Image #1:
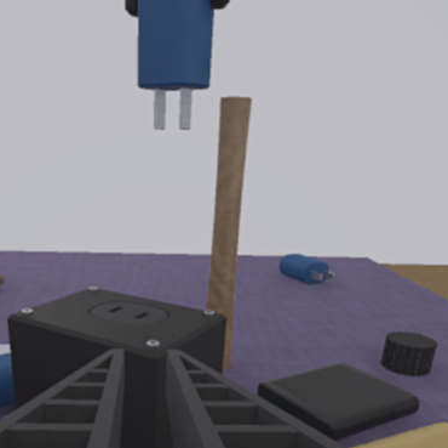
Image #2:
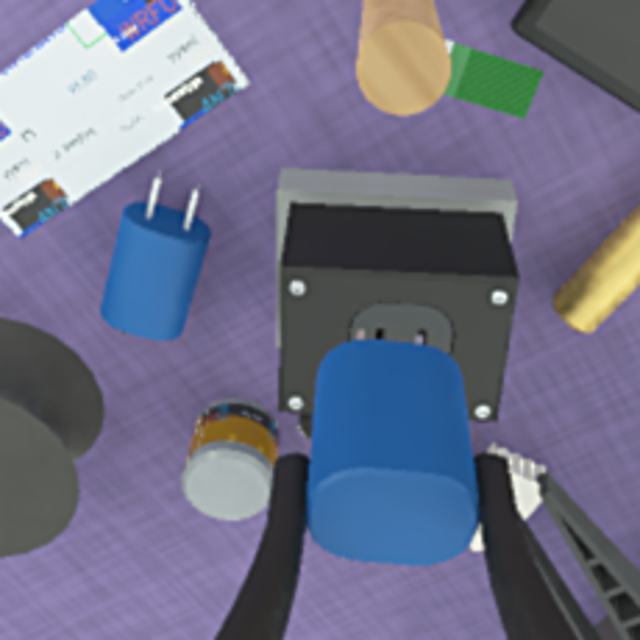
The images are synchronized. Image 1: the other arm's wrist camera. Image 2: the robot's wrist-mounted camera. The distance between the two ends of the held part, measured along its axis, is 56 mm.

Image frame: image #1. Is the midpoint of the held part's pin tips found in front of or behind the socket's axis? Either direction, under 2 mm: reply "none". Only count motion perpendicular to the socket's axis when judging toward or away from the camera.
Behind
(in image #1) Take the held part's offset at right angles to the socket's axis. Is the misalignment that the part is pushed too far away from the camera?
Yes
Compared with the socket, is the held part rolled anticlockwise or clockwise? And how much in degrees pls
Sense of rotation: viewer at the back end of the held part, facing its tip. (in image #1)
Clockwise, 3°
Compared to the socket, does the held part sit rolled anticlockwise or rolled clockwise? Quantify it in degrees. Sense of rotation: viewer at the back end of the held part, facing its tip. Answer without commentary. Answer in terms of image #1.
Clockwise, 3°
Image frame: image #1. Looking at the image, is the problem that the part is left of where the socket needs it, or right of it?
It's right of it.
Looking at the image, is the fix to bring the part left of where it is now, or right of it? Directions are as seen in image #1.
The fix is to bring it left.
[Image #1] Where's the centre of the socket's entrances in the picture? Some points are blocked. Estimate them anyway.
[128, 312]
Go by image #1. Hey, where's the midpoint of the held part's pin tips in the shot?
[171, 129]
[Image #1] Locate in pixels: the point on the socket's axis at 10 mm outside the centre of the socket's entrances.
[128, 287]
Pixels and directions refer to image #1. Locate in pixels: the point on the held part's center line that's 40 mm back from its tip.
[175, 14]
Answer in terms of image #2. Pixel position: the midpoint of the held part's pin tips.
[388, 343]
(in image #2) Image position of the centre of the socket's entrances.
[401, 339]
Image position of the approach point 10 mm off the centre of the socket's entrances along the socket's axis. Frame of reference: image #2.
[401, 358]
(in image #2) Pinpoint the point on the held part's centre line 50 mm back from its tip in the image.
[392, 496]
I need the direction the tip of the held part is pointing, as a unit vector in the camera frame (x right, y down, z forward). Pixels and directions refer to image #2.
[0.01, -0.55, 0.83]
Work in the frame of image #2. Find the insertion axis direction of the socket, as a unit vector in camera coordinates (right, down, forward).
[0.01, -0.55, 0.83]
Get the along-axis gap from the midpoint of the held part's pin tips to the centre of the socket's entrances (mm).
66.8 mm
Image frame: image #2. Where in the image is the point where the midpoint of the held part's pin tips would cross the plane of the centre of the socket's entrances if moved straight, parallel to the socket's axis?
[384, 212]
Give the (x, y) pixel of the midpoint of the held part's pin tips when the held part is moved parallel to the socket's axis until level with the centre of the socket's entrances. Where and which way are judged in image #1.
[166, 287]
